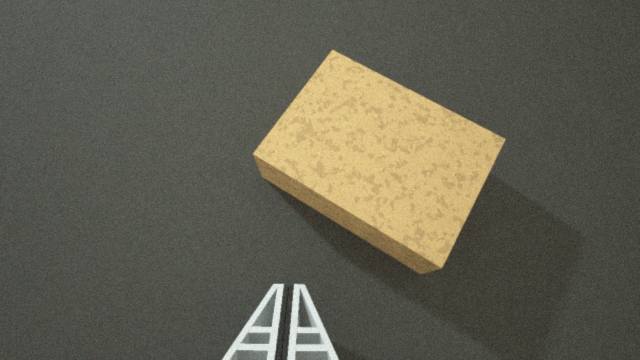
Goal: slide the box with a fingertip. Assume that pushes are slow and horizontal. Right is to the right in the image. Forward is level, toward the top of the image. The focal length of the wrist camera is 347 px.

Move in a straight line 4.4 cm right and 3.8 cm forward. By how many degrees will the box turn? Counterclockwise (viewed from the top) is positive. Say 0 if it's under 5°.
23
